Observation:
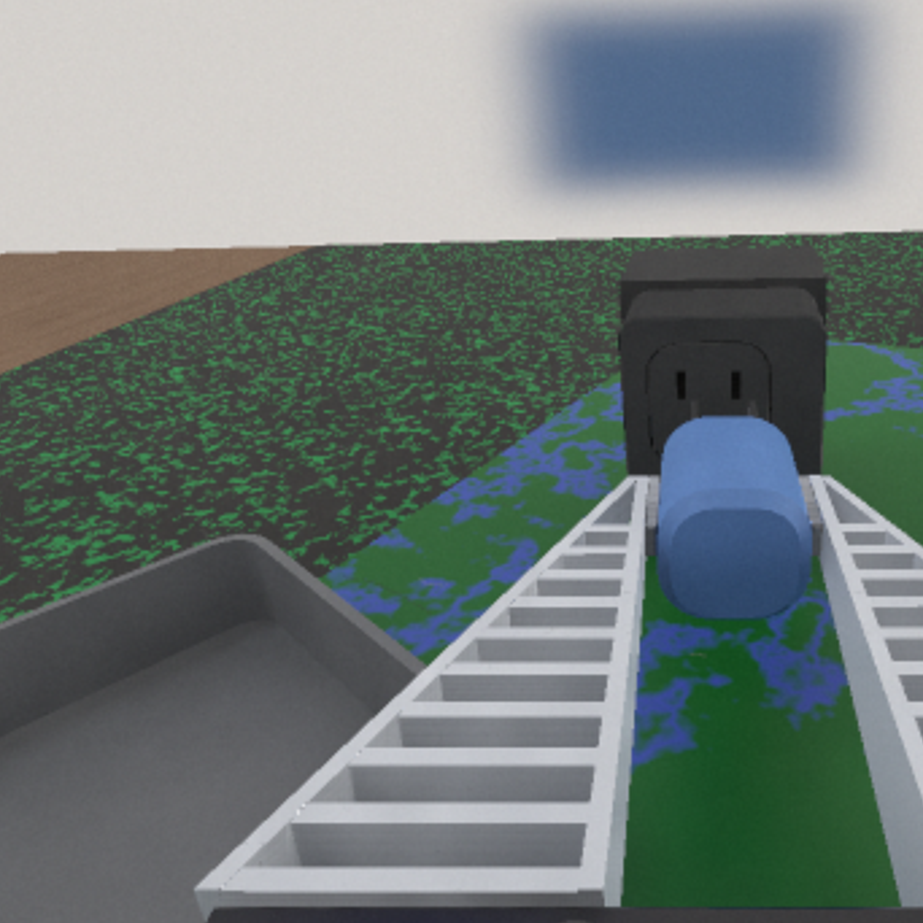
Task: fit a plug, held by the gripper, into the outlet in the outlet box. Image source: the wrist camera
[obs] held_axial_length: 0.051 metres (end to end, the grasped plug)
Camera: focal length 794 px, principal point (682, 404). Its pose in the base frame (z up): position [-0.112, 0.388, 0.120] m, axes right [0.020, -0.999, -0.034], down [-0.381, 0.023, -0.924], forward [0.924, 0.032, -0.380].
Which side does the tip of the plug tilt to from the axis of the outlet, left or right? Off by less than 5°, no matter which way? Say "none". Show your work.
Tip at (722, 433)
50 mm back along its center line: (734, 560)
If it were straight, that would be at (718, 557)
The difference has a component of 16.1 px right
At about 5.98 px/mm, that's 16.1 / 5.98 = 2.7 mm
Its tail end leans asin(2.7 / 50) = 3° that way, so its tip points left
Answer: none

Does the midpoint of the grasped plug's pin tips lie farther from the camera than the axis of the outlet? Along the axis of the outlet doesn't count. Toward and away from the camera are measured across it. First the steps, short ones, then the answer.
Tip at (722, 433), outlet at (709, 405)
Gap along the axis ≈ 7.3 mm
Pushed straight in, it lands at (722, 420)
Its miss has a component of 14.0 px farther from the camera
Scale that way ≈ 3.94 px/mm
Offset = 14.0 / 3.94 = 3.6 mm
Answer: Yes

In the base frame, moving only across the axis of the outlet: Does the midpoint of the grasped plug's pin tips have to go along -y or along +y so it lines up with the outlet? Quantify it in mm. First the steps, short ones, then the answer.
Move right ≈ -3.4 mm, along [-0.04, -1.00, -0.06]
Move farther from the camera ≈ -3.6 mm, along [0.00, 0.06, -1.00]
y: -3.4 × -1.0 + -3.6 × 0.06 = 3.2 mm
Answer: +y, 3.2 mm

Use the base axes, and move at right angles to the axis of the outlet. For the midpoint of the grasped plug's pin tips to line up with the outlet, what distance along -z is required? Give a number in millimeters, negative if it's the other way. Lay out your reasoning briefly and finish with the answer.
Move right ≈ -3.4 mm, along [-0.04, -1.00, -0.06]
Move farther from the camera ≈ -3.6 mm, along [0.00, 0.06, -1.00]
z: -3.4 × -0.06 + -3.6 × -1.0 = 3.8 mm
Answer: -3.8

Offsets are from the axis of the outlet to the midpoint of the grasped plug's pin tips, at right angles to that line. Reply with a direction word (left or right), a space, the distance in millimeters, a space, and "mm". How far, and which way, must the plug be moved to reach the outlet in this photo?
left 3.4 mm

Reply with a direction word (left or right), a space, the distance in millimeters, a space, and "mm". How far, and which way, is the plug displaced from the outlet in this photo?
right 3.4 mm

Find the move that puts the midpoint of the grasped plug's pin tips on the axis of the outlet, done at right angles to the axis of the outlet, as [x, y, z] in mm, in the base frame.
[0.1, 3.1, 3.8]

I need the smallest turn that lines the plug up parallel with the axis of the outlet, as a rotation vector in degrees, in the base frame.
[0, 1, -3]

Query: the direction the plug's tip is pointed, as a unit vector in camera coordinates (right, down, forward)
[0.00, -0.39, 0.92]

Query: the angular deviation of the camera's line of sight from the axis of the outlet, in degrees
23°

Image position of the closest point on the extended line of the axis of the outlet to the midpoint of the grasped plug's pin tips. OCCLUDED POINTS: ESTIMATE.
(708, 418)
